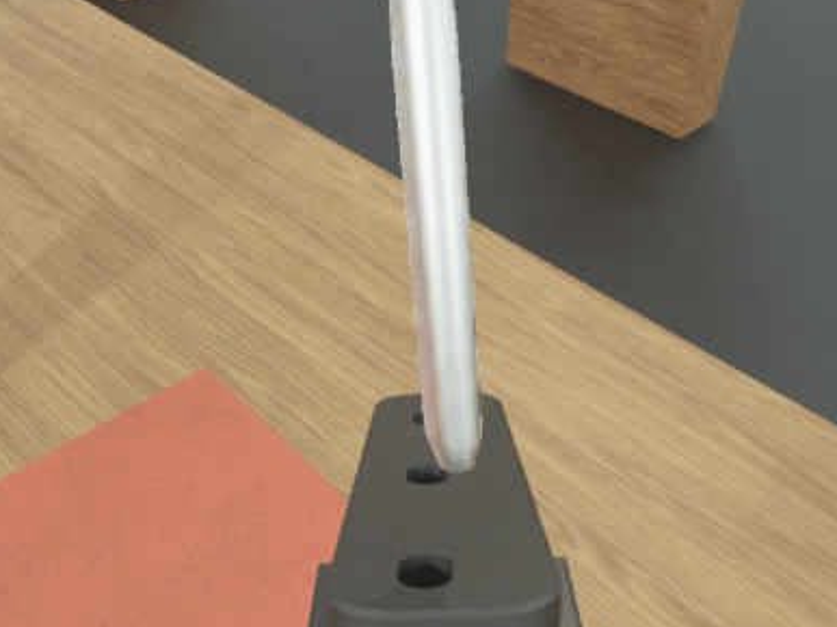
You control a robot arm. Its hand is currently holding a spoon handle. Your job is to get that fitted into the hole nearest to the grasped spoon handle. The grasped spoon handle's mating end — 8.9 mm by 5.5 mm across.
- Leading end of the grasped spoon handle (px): (456, 466)
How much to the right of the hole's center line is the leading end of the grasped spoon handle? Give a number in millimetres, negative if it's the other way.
4
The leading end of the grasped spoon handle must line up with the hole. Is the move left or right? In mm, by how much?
4 mm left
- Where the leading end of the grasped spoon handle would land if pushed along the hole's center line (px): (458, 570)
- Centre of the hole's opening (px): (425, 570)
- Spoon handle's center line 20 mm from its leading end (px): (442, 287)
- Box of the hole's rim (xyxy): [396, 554, 453, 588]
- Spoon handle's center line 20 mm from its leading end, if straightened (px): (452, 287)
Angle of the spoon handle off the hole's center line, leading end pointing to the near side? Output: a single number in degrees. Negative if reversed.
2
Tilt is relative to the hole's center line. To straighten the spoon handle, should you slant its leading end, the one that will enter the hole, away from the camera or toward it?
away
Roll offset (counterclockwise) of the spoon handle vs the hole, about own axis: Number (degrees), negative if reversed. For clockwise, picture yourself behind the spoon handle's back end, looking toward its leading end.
18
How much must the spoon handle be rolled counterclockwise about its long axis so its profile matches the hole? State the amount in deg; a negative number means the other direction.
-18
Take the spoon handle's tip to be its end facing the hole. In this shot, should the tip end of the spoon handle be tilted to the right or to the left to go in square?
It should be tilted to the left.
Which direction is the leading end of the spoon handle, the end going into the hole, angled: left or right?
right
